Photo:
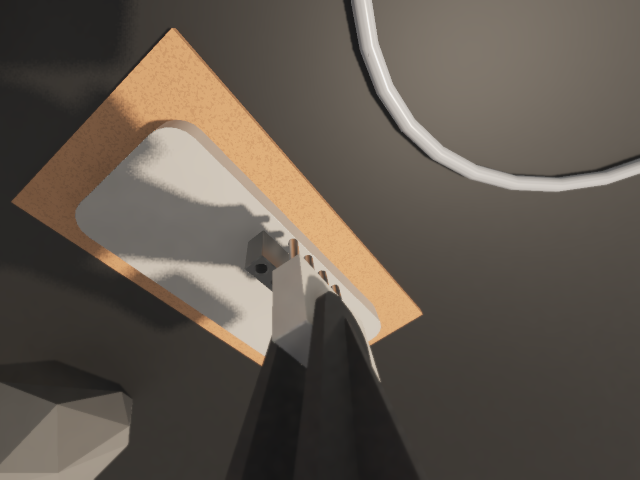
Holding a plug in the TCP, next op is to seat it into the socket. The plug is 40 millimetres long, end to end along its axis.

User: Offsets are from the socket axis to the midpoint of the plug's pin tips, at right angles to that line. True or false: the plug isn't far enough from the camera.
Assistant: True
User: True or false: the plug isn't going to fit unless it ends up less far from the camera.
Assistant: False
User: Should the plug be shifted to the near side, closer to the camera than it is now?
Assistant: No
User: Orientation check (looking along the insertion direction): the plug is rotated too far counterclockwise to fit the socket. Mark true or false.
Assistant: False
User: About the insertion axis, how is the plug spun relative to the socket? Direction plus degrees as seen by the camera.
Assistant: CW 3°
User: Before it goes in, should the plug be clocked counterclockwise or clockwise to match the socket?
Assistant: counterclockwise
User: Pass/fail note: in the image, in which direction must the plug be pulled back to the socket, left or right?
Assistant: Left
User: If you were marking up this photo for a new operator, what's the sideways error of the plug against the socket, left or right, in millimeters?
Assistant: Right, 10.8 mm
